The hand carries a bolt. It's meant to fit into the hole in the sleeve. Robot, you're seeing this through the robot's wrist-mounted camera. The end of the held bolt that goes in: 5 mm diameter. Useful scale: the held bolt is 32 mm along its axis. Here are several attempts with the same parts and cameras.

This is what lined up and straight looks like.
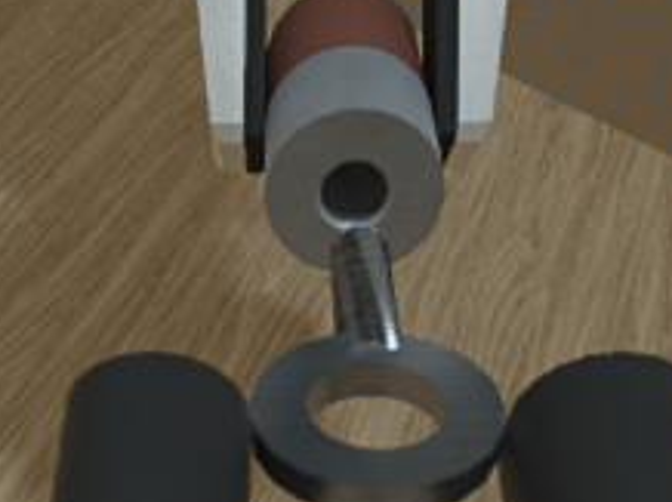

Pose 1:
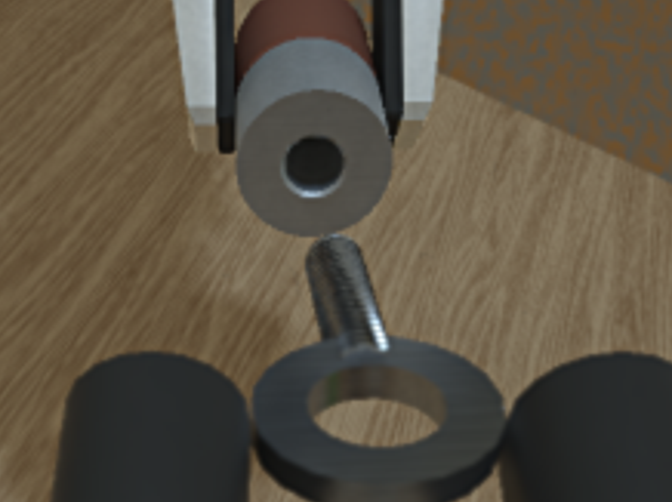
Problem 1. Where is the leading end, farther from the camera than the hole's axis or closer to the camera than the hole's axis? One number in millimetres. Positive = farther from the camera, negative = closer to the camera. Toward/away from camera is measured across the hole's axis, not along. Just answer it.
-4
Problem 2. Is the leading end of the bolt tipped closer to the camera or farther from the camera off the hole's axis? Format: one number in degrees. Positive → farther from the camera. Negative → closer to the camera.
0.9
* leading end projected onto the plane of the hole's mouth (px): (316, 123)
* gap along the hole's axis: 26 mm

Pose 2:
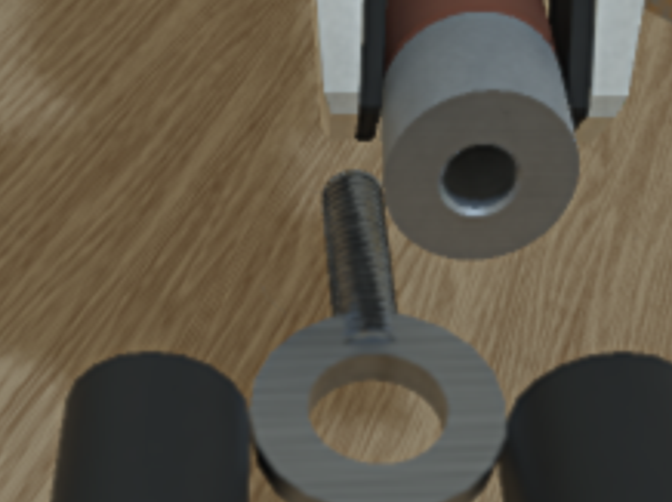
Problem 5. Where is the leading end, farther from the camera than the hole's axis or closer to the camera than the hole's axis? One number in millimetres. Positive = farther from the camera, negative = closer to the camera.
-3
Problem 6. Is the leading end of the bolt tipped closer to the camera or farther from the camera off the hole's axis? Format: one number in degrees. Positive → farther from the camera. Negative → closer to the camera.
-9.6
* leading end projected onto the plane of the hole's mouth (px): (351, 159)
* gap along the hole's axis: 5 mm

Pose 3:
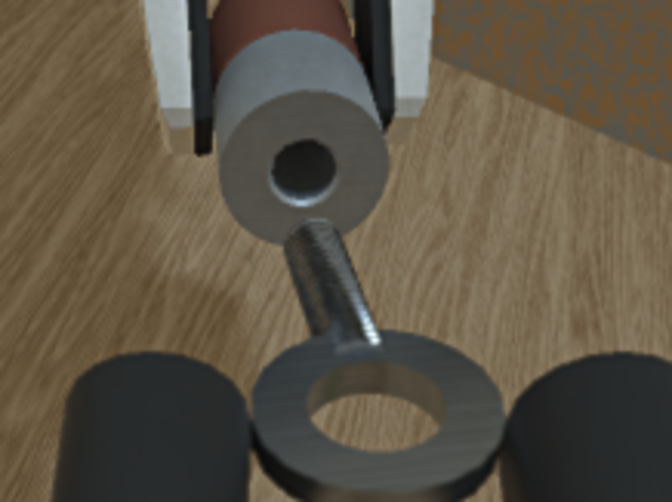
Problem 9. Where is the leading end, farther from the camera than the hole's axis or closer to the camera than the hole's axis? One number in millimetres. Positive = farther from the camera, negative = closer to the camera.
-3
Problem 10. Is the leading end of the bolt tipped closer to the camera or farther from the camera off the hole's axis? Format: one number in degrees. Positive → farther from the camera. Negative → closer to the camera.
-2.1
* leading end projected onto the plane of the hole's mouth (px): (292, 149)
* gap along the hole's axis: 16 mm

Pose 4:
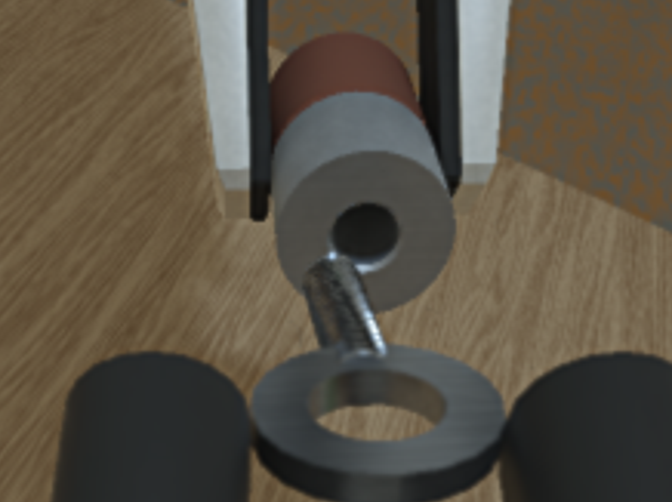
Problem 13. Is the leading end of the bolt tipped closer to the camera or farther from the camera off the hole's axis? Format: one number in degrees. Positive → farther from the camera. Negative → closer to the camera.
3.2
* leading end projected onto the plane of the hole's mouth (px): (324, 241)
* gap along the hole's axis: 7 mm

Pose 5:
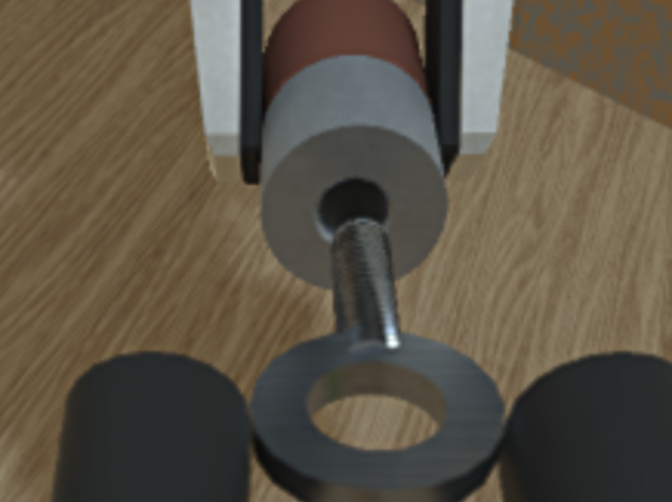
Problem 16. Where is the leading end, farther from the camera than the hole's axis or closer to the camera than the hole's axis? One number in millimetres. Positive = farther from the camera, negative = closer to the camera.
0
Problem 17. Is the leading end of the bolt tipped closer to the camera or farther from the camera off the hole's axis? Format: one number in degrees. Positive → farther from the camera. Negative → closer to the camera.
0.1
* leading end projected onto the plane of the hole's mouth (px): (357, 214)
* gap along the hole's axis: 5 mm

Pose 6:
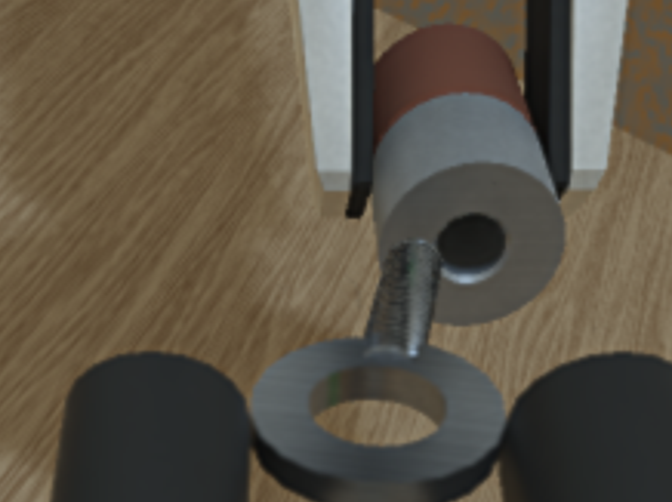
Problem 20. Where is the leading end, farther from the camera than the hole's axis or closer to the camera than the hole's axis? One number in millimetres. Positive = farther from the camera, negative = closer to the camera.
-2
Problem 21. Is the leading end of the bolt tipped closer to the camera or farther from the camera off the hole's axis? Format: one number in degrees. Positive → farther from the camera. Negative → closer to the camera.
5.7
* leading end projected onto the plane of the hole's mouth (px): (410, 239)
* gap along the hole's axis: 4 mm
